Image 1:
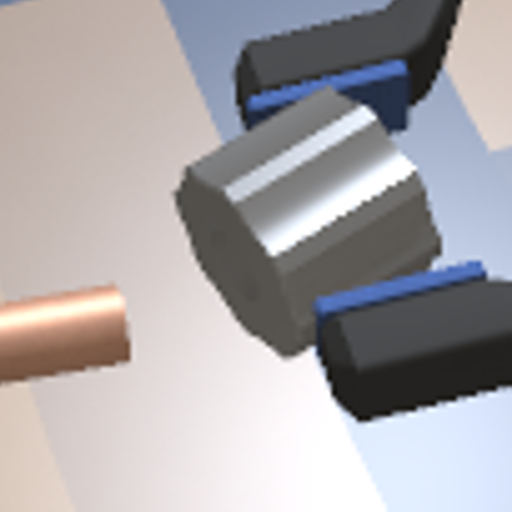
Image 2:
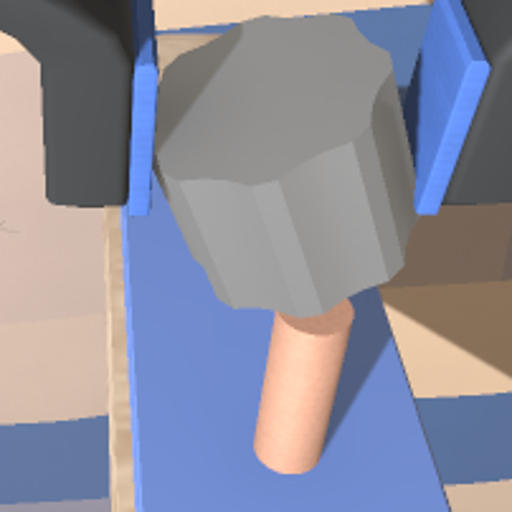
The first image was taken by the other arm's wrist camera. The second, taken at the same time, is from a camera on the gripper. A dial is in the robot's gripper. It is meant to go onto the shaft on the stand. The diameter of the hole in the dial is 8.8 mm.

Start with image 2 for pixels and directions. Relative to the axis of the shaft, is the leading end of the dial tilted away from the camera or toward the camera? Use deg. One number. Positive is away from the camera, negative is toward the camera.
12
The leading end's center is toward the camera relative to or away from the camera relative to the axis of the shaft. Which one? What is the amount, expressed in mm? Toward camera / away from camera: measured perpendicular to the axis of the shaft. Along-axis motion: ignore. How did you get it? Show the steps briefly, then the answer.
Image 2: leading end at (303,229), shaft at (314,308)
Image 1: leading end at (235,265), shaft at (120,323)
Let g be the gap along the axis, d the offset away from image 2's camera, and s the offset to the right in image 2
s ≈ -2.7 mm
In image 2 it looks 7.7 mm out along the axis: 0.74 g + 0.68 d + 0.01 s = 7.7
In image 1 it looks 13.0 mm out along the axis: 0.99 g - 0.1 d + 0.12 s = 13.0
Solving: g = 13.2 mm, d = -3.0 mm
Final answer: toward, 3.0 mm
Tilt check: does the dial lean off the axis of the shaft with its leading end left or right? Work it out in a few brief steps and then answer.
Leading end at (303,229)
10 mm back along its center line: (280,160)
If it were straight, that would be at (317,149)
The difference has a component of 33.9 px left
At about 10.69 px/mm, that's 33.9 / 10.69 = 3.2 mm
Its back end leans asin(3.2 / 10) = 19° that way, so its leading end points right
Final answer: right
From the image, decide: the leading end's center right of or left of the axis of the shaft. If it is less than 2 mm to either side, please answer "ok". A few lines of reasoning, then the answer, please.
Leading end at (303,229), shaft at (314,308)
Gap along the axis ≈ 13.2 mm
Pushed straight on, it lands at (286,321)
Its miss has a component of 25.3 px left
Scale that way ≈ 9.26 px/mm
Offset = 25.3 / 9.26 = 2.7 mm
Final answer: left
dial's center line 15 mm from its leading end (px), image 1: (348,197)
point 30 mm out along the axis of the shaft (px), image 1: (393,276)
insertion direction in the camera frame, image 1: [-0.98, 0.16, -0.11]
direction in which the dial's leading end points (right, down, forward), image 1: [-0.84, 0.47, -0.25]
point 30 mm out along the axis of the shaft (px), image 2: (361,76)
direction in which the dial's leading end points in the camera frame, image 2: [0.39, 0.64, 0.66]
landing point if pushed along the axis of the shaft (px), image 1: (114,286)
